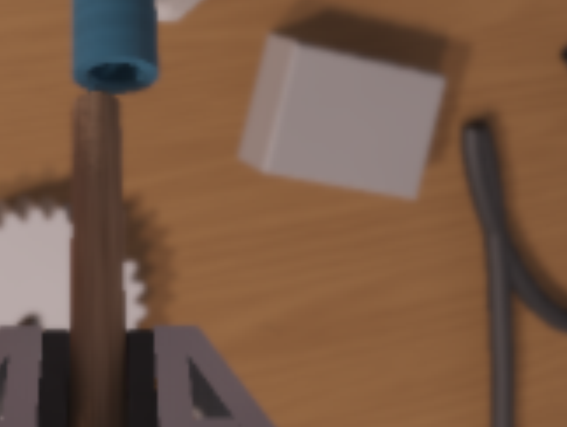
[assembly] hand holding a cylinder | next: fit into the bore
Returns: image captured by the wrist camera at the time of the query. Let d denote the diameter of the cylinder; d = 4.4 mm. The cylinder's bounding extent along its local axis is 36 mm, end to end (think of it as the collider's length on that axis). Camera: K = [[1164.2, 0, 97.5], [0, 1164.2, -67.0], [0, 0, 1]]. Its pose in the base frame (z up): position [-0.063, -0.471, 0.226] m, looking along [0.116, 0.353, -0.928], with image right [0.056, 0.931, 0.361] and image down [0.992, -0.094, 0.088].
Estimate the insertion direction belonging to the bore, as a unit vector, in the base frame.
[-0.77, 0.26, -0.58]

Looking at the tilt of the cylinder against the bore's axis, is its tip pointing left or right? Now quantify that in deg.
0 degrees

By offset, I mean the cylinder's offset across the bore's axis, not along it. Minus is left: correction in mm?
1.7 mm

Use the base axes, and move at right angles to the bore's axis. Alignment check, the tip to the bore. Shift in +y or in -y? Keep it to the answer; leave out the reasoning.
+y

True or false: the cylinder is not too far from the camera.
False

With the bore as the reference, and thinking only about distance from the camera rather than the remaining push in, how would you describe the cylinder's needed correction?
Closer to the camera

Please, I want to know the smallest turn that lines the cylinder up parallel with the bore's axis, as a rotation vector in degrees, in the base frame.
[0, 10, 4]

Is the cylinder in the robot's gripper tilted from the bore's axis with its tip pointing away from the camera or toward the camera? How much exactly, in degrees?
away, 11 degrees

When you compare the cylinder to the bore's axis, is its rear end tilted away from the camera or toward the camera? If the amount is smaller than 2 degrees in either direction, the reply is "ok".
toward
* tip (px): [96, 102]
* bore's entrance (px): [115, 75]
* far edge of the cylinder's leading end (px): [97, 116]
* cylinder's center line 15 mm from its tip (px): [97, 255]
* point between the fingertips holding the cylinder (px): [98, 346]
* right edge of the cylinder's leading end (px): [121, 102]
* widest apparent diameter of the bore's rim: 51 px
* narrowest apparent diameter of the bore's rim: 22 px
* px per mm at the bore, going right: 11.1
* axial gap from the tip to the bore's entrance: 2.1 mm
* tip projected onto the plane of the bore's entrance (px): [96, 81]
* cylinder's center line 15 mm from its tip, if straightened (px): [98, 268]
